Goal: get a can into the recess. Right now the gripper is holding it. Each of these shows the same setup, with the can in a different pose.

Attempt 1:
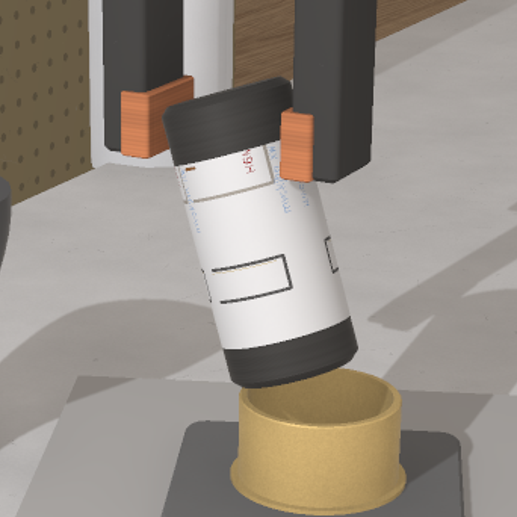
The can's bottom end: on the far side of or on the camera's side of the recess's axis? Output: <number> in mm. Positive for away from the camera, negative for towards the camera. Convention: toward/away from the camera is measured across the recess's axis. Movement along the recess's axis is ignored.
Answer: -3
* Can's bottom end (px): [296, 371]
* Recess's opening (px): [320, 395]
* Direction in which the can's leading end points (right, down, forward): [0.26, 0.96, 0.14]

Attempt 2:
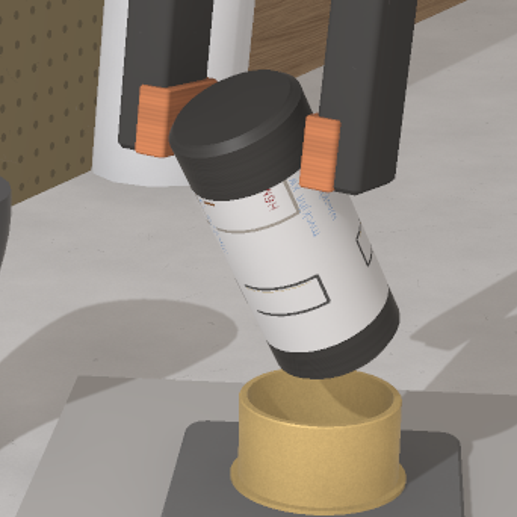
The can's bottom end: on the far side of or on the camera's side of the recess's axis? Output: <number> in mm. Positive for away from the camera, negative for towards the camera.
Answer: -1
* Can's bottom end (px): [339, 339]
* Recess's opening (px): [320, 395]
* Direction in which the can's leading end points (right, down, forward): [0.42, 0.74, 0.53]

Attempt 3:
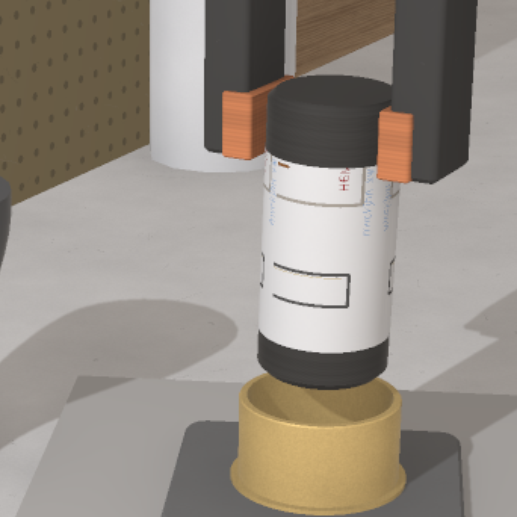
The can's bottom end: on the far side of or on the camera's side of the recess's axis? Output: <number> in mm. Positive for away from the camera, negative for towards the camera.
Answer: 4
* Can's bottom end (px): [321, 366]
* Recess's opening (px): [320, 395]
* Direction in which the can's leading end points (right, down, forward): [0.00, 0.92, 0.39]

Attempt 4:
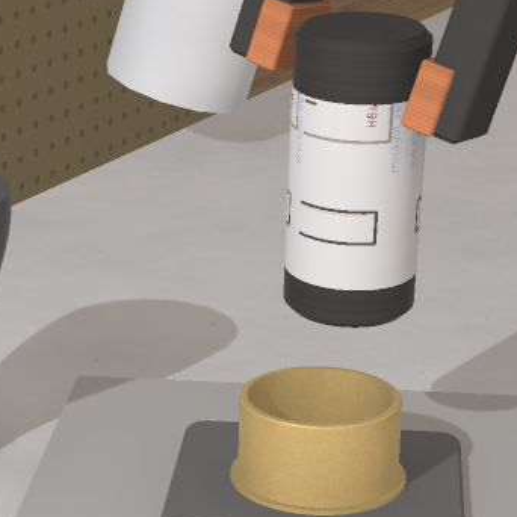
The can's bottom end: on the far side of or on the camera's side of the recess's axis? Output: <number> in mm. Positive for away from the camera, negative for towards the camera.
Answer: 11
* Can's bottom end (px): [347, 304]
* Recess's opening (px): [320, 395]
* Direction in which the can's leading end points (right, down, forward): [0.01, 0.91, 0.42]

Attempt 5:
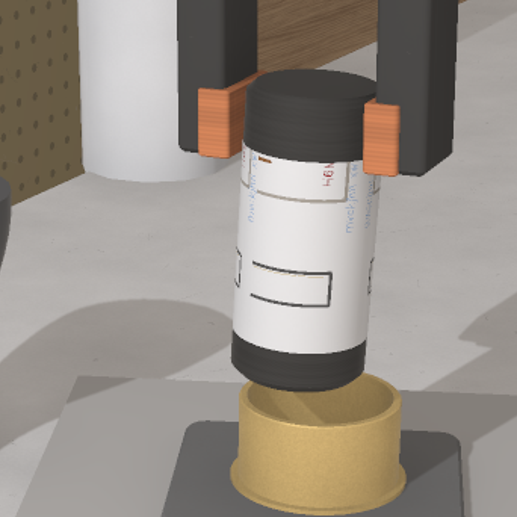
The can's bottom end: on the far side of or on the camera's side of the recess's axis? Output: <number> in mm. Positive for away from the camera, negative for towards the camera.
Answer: -9
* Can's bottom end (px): [296, 369]
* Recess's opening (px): [320, 395]
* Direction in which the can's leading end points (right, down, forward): [-0.02, 0.93, 0.38]

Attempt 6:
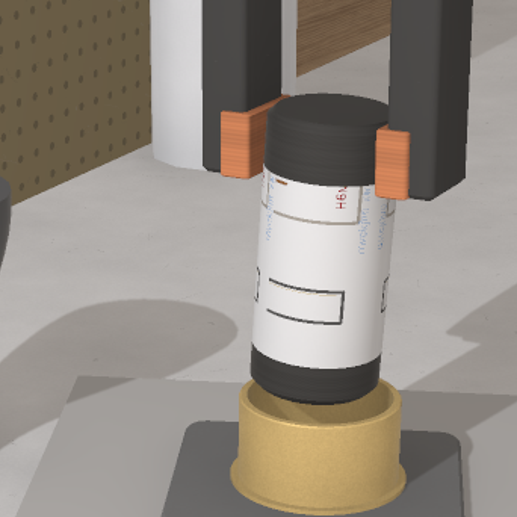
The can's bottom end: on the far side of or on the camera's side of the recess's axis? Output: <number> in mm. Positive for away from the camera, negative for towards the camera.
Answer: 7
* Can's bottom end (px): [313, 381]
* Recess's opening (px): [320, 395]
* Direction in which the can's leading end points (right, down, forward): [-0.03, 0.92, 0.39]

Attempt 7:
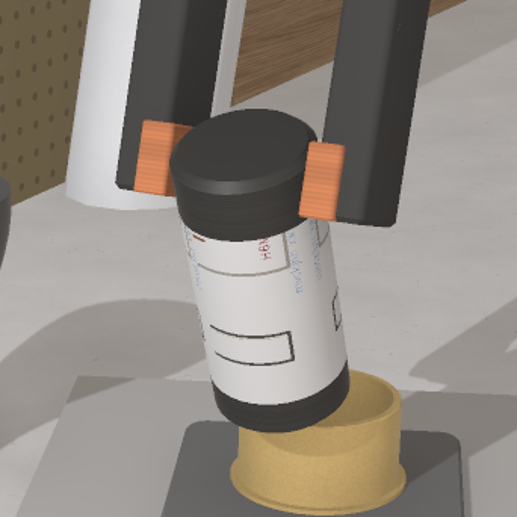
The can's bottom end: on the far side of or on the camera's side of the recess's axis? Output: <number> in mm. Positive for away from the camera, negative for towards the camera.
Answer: -20
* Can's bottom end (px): [283, 393]
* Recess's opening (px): [320, 395]
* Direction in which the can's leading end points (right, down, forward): [0.19, 0.77, 0.61]
